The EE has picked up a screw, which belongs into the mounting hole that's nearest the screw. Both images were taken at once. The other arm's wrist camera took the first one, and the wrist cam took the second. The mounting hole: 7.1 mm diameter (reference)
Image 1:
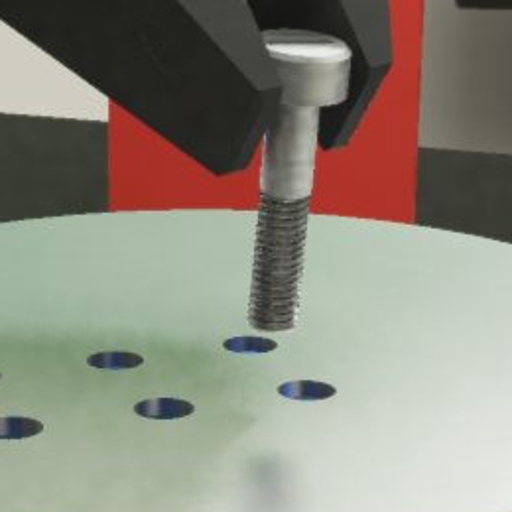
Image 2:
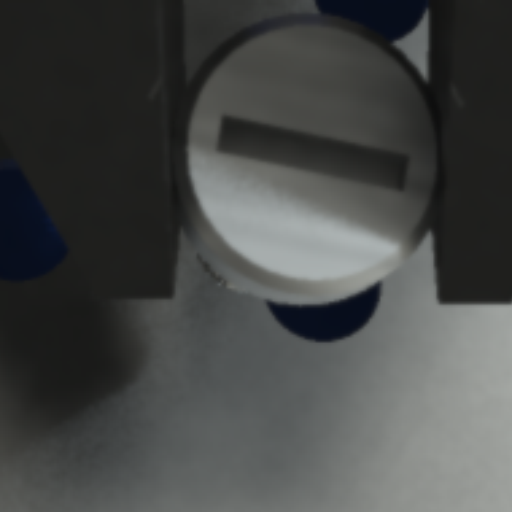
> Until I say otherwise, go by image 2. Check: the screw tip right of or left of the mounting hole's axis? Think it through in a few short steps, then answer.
Tip at [248, 239], mounting hole at [322, 282]
Gap along the axis ≈ 9.0 mm
Pushed straight in, it lands at [236, 275]
Its miss has a component of 85.2 px left
Scale that way ≈ 17.2 px/mm
Offset = 85.2 / 17.2 = 5.0 mm
Answer: Left
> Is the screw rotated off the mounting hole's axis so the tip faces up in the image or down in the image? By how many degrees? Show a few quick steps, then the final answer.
Tip at [248, 239]
30 mm back along its center line: [304, 165]
If it were straight, that would be at [302, 73]
The difference has a component of 90.3 px down in the image
At about 23.5 px/mm, that's 90.3 / 23.5 = 3.8 mm
Its back end leans asin(3.8 / 30) = 7° that way, so its tip points up in the image
Answer: 7° up
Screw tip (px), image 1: [271, 324]
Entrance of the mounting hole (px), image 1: [306, 390]
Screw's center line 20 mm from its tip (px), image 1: [288, 160]
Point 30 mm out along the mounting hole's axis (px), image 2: [390, 141]
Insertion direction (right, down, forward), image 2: [-0.18, 0.03, 0.98]
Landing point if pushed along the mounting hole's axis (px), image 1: [270, 396]
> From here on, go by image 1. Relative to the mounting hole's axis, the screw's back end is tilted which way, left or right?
Right
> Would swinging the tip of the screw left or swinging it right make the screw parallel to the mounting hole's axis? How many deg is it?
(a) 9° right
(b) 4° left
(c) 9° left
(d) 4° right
d
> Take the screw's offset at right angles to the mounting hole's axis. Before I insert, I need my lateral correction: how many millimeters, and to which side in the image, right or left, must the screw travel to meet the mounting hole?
4.3 mm, right
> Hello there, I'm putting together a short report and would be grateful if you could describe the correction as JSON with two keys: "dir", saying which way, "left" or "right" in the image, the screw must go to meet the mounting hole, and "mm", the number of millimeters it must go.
{"dir": "right", "mm": 4.3}
